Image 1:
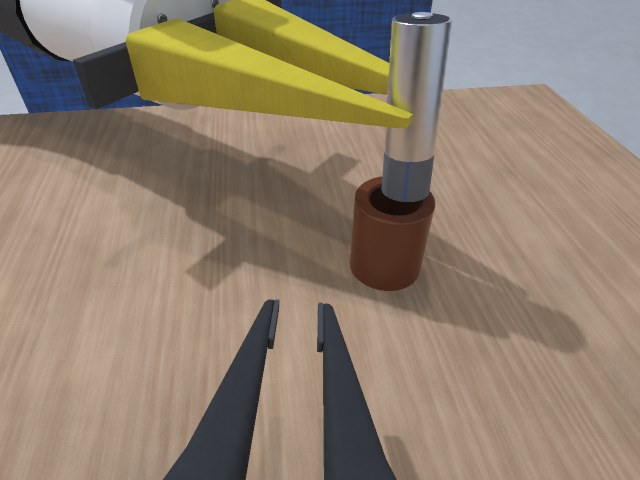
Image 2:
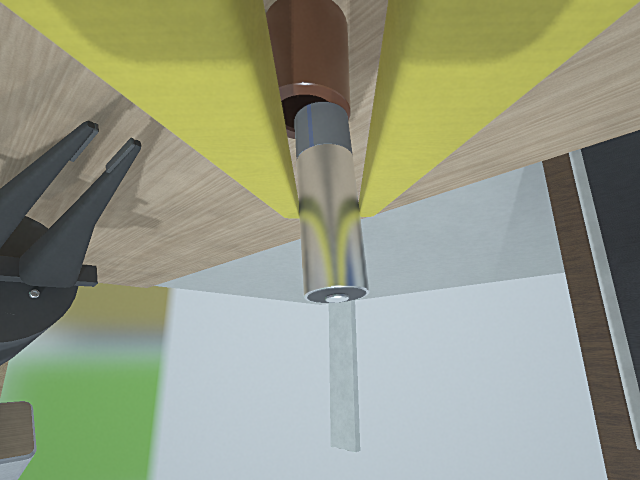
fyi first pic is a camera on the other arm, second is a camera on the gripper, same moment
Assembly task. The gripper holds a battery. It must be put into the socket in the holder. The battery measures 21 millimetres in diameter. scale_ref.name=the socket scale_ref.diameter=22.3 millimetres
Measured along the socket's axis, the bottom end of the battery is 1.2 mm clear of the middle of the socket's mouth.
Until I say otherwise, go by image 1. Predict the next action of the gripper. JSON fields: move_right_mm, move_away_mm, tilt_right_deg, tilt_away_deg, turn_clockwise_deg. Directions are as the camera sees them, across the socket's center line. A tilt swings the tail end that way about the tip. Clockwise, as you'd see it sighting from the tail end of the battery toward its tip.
{"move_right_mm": -3.9, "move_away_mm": -5.0, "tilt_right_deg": 4, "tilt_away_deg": -5, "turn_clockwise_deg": 0}
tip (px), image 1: [405, 190]
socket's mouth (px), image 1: [395, 198]
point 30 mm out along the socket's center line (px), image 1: [404, 137]
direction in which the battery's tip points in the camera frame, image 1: [0.03, 0.81, 0.59]
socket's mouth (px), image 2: [305, 115]
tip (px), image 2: [321, 120]
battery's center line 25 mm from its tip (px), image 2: [326, 175]
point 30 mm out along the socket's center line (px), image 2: [304, 186]
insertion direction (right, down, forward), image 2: [-0.01, -0.96, 0.29]
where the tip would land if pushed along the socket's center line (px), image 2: [321, 117]
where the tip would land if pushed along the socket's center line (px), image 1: [405, 192]
